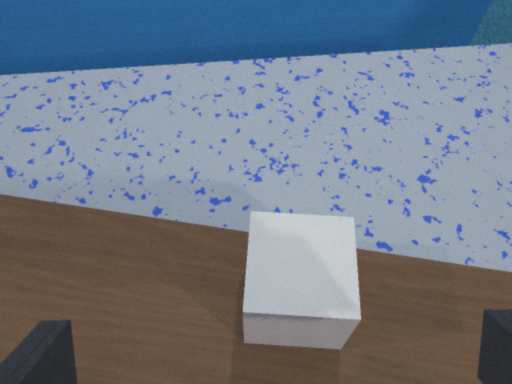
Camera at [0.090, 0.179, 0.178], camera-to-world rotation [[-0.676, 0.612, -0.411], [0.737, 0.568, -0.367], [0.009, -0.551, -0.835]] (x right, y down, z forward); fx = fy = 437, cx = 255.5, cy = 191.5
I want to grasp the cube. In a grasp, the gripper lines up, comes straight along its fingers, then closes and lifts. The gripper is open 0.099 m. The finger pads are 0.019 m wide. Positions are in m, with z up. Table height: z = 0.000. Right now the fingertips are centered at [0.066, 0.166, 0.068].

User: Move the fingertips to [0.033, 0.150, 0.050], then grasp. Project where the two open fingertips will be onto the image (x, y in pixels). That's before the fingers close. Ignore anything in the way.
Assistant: [150, 253] and [456, 247]

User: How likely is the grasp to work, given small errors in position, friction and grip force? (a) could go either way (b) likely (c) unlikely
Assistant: c

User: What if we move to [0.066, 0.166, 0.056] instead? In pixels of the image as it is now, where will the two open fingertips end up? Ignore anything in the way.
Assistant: [90, 365] and [459, 355]

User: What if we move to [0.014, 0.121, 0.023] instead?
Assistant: [152, 208] and [389, 203]

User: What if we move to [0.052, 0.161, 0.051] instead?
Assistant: [123, 321] and [459, 312]

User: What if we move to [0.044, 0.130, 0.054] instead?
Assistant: [79, 233] and [387, 227]
